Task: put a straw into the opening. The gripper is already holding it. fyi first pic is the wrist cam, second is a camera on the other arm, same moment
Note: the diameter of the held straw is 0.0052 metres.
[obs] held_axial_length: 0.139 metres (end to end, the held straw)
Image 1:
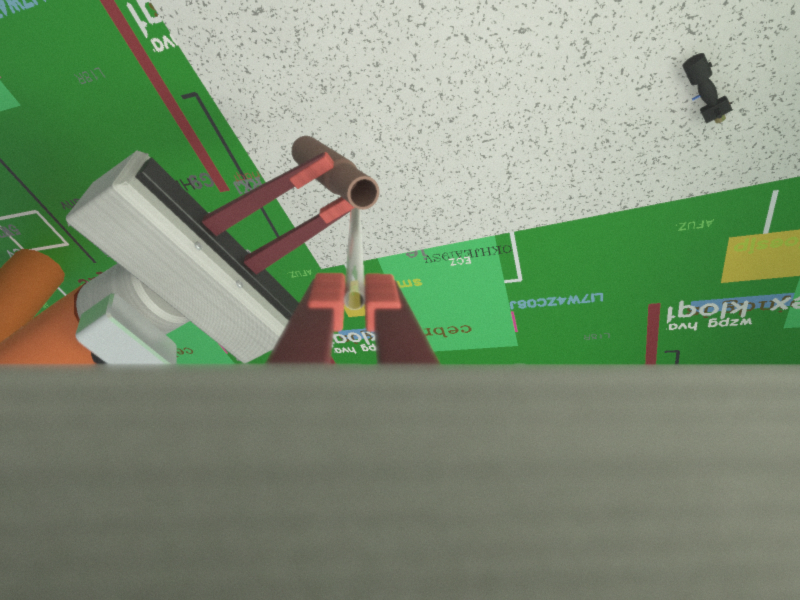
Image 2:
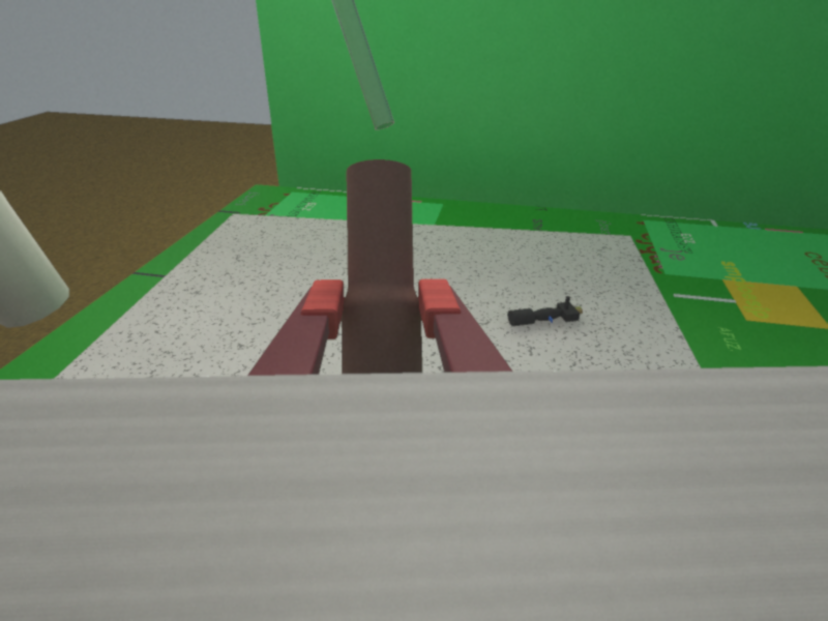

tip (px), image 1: (355, 213)
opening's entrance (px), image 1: (363, 193)
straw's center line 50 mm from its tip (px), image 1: (355, 232)
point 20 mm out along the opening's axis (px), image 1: (378, 203)
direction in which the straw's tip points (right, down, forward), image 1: [-0.08, -0.31, 0.95]
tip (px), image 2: (384, 125)
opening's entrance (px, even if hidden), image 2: (379, 171)
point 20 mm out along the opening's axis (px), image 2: (377, 100)
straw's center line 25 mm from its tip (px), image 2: (351, 26)
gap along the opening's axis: 8.1 mm
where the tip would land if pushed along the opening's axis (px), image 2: (385, 156)
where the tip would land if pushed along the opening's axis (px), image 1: (350, 208)
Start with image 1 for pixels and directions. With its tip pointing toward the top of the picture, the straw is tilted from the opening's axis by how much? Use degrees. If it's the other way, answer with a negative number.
-9
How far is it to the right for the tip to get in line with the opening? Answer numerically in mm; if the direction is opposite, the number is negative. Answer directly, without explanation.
7.6
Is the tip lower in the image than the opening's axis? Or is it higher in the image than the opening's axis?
lower
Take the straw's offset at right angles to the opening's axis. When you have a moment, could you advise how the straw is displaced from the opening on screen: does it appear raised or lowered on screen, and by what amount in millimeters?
Lowered, 7.2 mm
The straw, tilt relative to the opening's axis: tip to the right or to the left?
right
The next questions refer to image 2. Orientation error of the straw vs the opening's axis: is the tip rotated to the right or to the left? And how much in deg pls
right, 18°
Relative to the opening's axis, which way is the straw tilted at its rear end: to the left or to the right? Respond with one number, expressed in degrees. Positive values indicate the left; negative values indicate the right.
18
